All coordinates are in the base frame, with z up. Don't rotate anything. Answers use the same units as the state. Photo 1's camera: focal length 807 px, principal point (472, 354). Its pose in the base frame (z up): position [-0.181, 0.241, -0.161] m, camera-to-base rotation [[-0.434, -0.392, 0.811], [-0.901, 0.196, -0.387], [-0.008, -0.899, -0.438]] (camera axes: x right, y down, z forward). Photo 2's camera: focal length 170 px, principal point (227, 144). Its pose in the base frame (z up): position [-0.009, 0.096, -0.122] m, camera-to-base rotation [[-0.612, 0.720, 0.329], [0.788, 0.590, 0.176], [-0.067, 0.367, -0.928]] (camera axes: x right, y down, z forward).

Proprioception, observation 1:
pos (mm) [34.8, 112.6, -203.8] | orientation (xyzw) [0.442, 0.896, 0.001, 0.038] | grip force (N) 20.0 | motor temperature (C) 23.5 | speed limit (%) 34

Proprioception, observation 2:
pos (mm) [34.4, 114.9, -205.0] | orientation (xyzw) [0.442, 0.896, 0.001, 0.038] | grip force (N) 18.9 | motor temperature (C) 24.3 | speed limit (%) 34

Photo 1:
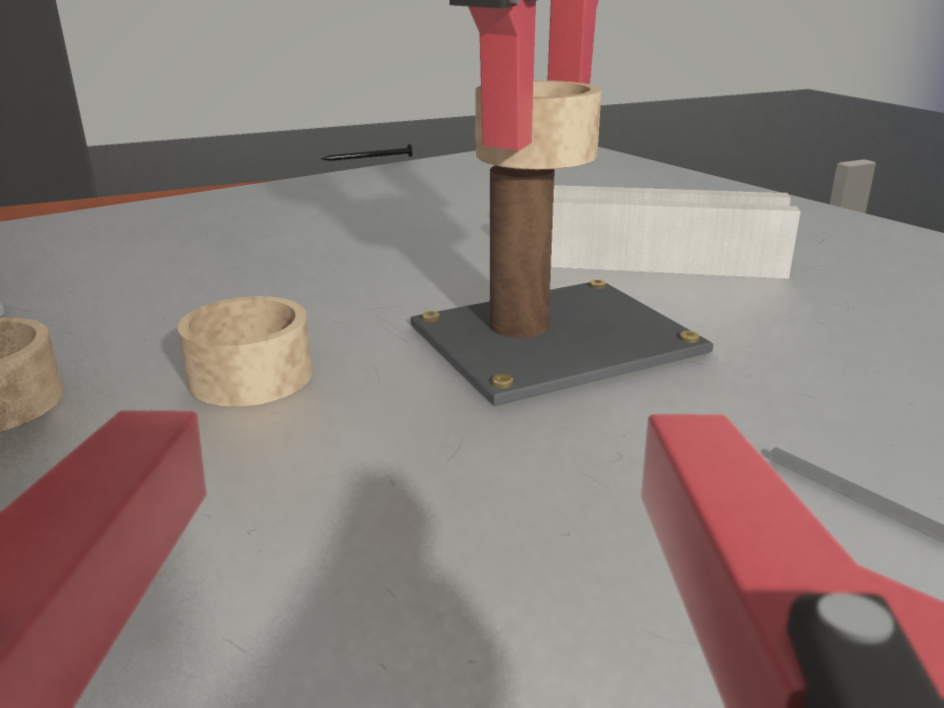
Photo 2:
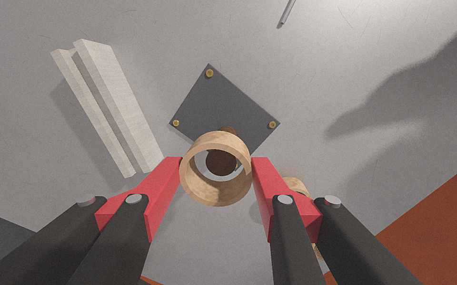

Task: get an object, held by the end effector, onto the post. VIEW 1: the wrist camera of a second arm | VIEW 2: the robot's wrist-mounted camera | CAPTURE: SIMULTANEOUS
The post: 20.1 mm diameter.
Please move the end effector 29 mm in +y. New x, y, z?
[34.4, 143.9, -205.0]
